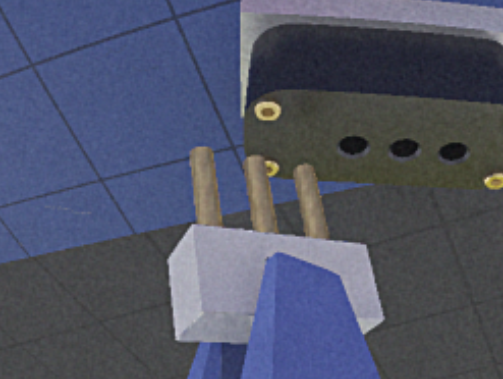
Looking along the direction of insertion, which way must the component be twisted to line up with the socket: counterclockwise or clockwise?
counterclockwise
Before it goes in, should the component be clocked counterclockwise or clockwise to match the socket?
counterclockwise
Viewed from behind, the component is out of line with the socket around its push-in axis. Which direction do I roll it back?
Counterclockwise
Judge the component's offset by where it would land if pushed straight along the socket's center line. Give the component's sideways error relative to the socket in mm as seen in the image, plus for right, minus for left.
-33.2 mm
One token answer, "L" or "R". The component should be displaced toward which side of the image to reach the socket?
R
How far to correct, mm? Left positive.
-33.2 mm
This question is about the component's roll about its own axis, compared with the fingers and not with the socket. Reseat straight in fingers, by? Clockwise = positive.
+6°
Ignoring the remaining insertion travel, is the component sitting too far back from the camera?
No.
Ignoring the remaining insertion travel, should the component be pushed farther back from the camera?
Yes.
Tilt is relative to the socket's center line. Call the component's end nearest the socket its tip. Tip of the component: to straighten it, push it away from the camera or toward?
Away
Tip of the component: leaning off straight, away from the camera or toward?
Toward
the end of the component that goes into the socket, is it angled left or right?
left
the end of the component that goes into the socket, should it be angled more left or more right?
right
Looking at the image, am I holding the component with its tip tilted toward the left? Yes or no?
Yes
